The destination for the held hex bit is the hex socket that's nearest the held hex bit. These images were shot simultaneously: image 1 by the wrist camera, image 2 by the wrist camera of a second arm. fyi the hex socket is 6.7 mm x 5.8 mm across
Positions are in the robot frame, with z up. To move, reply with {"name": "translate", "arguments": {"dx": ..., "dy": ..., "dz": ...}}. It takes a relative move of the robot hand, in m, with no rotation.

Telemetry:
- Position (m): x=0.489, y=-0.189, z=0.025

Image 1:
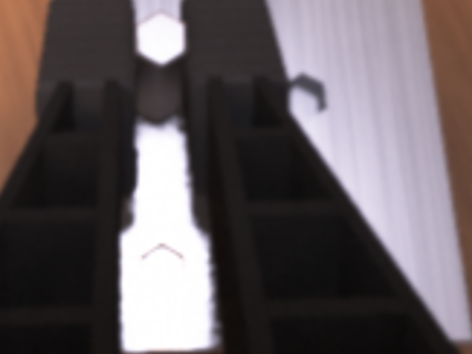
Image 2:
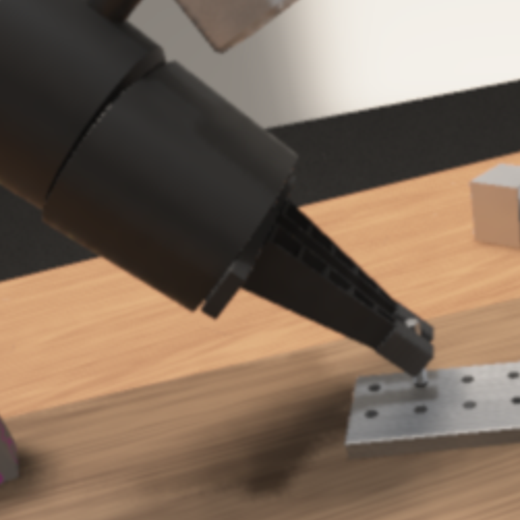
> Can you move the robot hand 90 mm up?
{"name": "translate", "arguments": {"dx": 0.000, "dy": 0.000, "dz": 0.090}}
